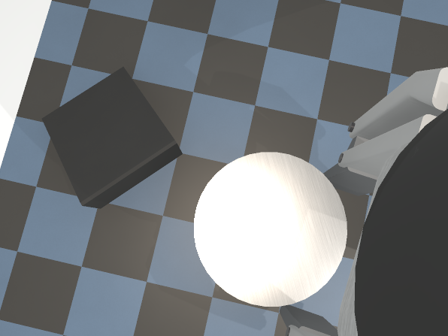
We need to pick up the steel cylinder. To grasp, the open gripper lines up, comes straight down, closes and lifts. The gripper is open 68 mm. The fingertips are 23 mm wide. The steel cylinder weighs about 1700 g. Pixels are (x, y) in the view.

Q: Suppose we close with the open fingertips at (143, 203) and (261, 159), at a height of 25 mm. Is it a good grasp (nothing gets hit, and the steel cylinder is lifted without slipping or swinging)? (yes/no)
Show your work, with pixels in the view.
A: Way in: a finger hits the steel cylinder at (270, 152).
Answer: no
